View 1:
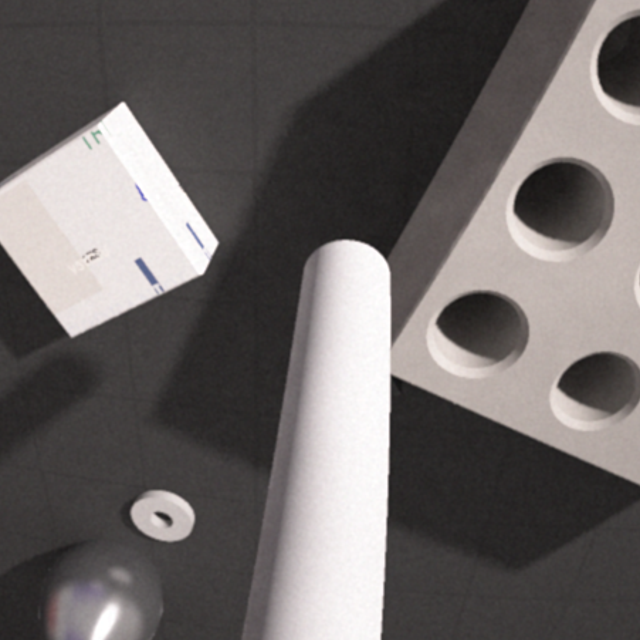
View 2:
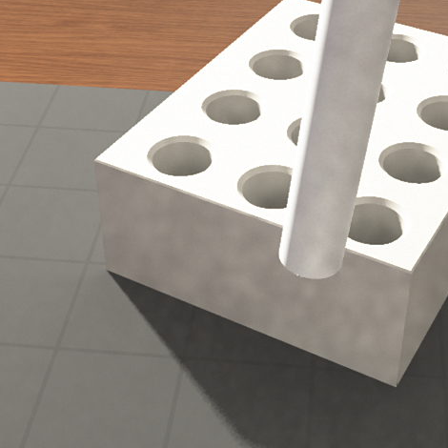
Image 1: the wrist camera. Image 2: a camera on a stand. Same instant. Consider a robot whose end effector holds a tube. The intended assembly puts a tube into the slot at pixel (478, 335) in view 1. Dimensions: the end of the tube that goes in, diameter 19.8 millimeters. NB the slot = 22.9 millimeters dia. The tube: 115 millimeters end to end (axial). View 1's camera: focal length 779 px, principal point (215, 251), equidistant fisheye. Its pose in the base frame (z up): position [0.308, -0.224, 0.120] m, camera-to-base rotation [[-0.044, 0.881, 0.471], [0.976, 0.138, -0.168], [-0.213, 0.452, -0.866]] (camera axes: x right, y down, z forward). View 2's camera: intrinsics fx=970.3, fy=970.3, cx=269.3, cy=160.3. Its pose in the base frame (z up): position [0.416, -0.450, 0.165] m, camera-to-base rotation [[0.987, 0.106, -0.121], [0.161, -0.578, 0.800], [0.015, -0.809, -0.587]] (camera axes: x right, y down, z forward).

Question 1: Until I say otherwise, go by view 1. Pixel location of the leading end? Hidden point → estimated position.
(346, 274)
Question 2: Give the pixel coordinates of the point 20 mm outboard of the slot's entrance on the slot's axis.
(484, 382)
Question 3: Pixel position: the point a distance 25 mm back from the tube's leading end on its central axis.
(341, 344)
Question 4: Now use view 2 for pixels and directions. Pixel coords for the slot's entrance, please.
(372, 219)
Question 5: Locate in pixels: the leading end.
(310, 259)
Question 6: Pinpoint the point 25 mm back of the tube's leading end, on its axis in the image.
(322, 196)
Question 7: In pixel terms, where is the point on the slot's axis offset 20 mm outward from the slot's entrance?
(377, 173)
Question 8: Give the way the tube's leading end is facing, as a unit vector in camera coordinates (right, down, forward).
[-0.12, 0.82, 0.56]
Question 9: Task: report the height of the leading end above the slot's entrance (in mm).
10.1
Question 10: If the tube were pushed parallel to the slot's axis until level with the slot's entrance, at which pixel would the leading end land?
(308, 283)
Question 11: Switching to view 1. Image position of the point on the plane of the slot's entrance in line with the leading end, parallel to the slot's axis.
(349, 254)
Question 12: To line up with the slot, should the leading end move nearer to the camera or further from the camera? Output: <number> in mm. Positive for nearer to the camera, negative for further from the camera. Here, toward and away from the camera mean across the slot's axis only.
-23.9
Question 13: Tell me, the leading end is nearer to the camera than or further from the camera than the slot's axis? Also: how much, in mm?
23.9 mm nearer
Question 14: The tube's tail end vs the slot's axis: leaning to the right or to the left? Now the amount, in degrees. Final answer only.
1 deg right
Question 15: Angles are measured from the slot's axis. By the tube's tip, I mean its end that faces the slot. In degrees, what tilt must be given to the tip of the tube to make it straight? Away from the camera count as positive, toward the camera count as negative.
+6°
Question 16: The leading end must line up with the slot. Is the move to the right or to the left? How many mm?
31.7 mm right
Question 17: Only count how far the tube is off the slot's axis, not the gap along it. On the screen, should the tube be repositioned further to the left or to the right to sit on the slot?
It should be repositioned further to the right.
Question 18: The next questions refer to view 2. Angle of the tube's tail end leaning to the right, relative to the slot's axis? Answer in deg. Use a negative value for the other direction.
6
